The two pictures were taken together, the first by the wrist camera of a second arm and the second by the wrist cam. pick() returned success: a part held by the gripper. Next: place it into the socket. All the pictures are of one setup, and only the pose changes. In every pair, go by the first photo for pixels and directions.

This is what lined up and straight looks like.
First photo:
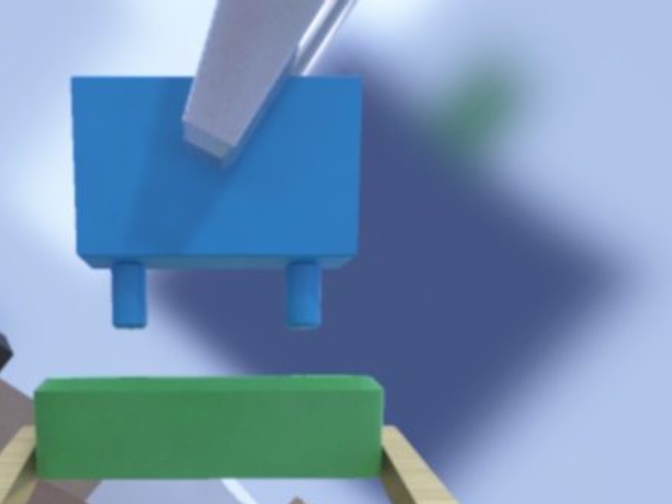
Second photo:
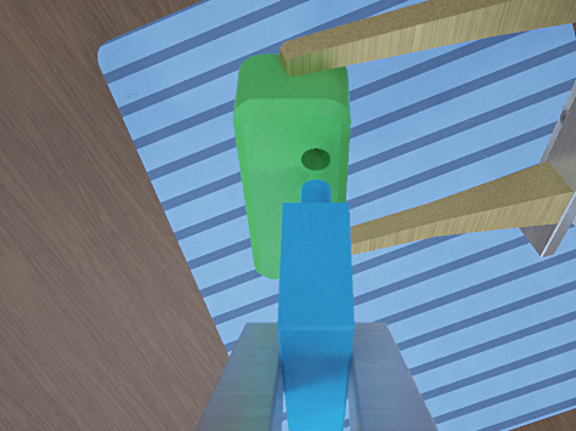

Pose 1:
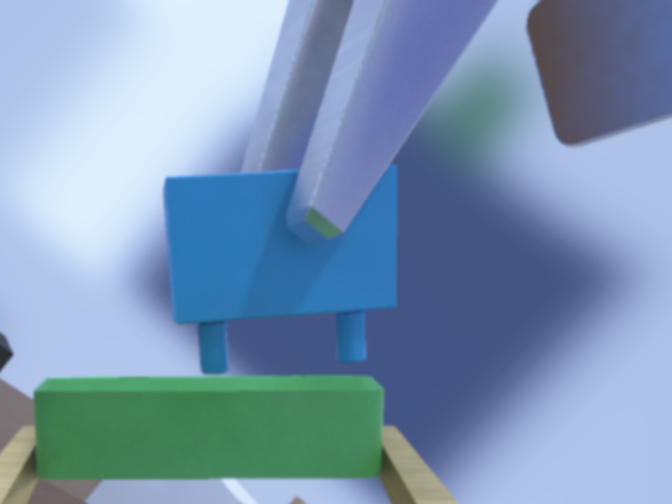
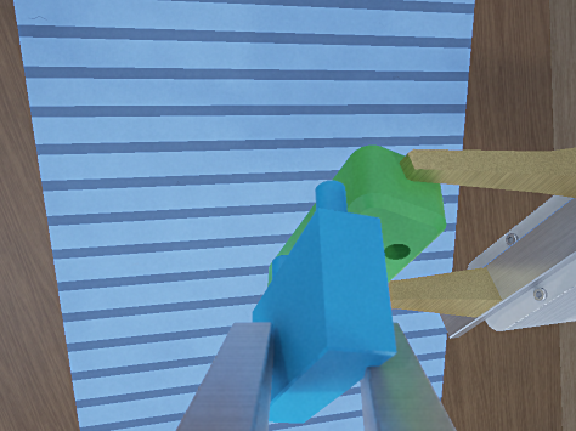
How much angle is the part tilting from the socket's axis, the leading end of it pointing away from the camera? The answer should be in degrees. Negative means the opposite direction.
6
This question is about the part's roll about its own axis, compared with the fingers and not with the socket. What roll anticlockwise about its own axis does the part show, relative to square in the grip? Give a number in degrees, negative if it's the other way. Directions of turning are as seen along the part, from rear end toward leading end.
-21
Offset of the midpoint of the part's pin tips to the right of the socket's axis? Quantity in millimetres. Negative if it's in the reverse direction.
12.3
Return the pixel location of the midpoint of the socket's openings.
(216, 377)

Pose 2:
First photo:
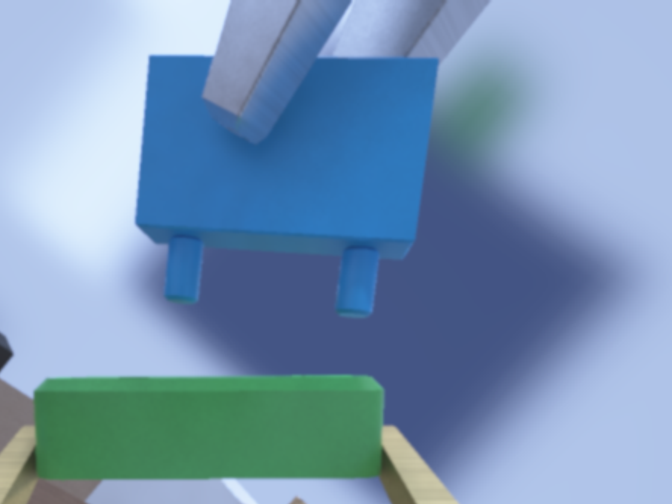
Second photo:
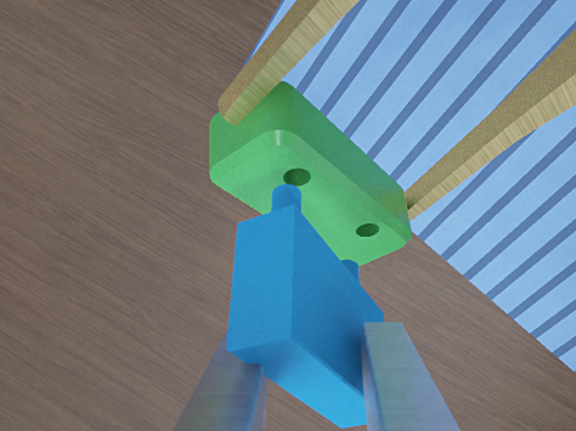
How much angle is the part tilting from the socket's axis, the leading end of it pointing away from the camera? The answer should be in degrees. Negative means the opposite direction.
-2
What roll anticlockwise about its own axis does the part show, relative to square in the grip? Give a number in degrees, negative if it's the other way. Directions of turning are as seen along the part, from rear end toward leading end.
27
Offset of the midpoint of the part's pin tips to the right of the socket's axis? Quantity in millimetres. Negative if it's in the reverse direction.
7.9
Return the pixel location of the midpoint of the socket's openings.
(216, 377)
